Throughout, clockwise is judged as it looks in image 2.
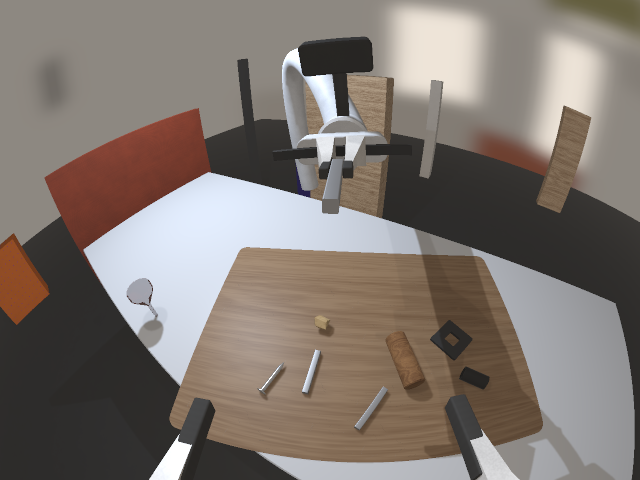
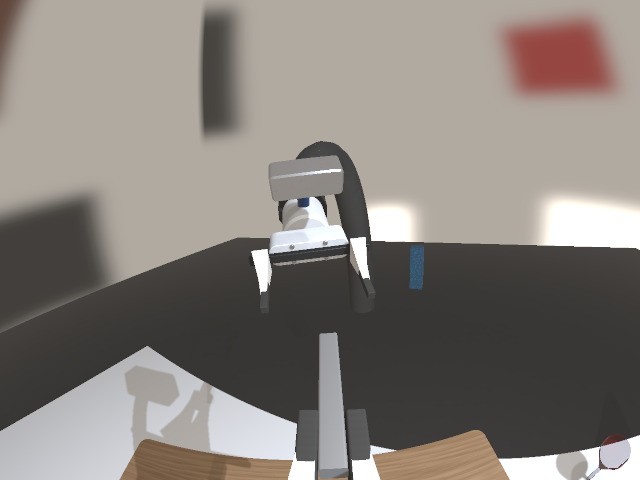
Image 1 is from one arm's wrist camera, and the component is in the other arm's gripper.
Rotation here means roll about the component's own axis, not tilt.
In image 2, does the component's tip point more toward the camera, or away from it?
away

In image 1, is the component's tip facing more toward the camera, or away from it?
toward
